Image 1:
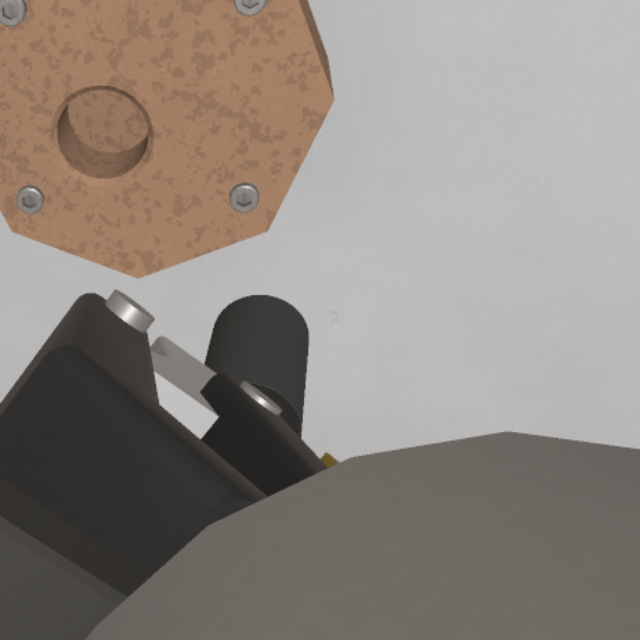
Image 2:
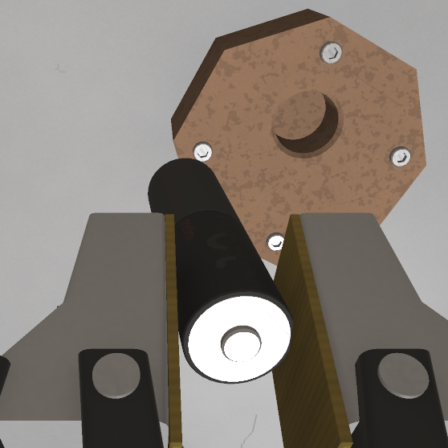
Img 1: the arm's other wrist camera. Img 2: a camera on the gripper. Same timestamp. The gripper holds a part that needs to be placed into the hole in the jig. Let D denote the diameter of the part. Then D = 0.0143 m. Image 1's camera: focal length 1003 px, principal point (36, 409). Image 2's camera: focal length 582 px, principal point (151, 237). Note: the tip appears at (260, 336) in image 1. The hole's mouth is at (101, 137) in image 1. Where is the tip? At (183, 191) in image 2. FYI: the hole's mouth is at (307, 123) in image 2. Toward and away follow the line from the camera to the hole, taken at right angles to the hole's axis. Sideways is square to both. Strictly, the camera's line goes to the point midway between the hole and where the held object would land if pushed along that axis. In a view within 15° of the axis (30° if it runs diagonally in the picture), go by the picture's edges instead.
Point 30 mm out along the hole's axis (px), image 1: (75, 211)
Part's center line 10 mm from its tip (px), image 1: (254, 369)
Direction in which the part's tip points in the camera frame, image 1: [0.26, -0.53, 0.81]
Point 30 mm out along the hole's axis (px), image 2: (341, 162)
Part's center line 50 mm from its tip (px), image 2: (239, 340)
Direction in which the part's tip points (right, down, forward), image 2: [-0.09, -0.44, 0.89]
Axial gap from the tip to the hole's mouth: 36.0 mm
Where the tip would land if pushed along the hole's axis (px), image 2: (176, 139)
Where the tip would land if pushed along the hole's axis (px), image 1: (261, 230)
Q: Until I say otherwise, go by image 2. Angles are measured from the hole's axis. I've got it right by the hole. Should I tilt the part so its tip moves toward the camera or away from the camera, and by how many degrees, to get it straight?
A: Tip away from the camera, 3°
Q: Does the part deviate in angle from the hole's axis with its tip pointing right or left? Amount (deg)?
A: Left, 5°
